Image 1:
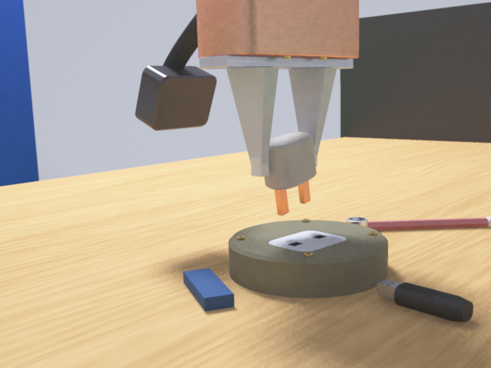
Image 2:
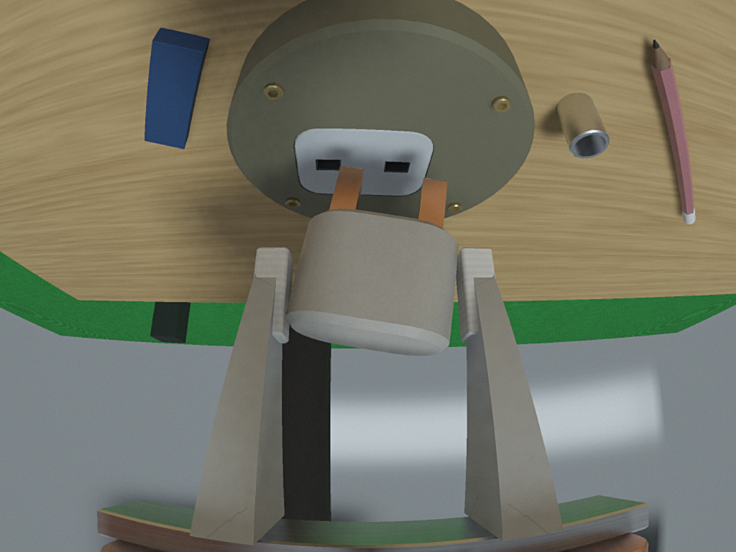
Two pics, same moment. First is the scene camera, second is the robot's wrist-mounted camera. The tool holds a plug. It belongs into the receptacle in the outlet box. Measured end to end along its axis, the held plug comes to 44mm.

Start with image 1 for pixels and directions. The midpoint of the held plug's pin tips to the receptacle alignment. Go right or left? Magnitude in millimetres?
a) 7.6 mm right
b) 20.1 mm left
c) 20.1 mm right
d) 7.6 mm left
a

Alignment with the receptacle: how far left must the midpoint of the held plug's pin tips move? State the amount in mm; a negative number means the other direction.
-7.6

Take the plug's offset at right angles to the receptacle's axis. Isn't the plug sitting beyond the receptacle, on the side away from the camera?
Yes

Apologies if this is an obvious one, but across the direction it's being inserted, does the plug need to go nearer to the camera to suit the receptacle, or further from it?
nearer

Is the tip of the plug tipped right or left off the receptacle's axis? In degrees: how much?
right, 6°

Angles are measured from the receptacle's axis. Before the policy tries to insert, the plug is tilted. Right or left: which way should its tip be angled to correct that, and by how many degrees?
Left, 6 degrees

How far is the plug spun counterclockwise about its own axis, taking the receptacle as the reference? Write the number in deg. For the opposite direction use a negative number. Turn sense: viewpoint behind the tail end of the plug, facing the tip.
3

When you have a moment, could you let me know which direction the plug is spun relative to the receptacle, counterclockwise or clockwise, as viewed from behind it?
Counterclockwise

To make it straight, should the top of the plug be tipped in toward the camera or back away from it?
It should be tipped 8 degrees back away from the camera.

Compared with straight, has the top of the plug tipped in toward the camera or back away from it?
It has tipped 8 degrees in toward the camera.
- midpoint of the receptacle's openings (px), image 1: [307, 240]
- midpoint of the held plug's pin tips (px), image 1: [294, 208]
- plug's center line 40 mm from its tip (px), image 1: [287, 145]
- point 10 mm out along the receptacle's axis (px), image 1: [307, 224]
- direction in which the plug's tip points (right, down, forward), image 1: [0.14, 0.95, 0.29]
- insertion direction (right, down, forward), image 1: [0.03, 0.99, 0.16]
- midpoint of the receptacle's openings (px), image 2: [362, 165]
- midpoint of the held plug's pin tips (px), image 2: [393, 176]
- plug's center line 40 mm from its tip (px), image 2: [368, 321]
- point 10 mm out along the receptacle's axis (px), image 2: [362, 191]
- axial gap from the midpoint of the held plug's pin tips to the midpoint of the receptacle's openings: 16.2 mm
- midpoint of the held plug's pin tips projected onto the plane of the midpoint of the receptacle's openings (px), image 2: [391, 131]
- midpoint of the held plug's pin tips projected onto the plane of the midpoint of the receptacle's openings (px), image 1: [295, 233]

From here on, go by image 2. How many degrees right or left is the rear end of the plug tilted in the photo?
10° left.
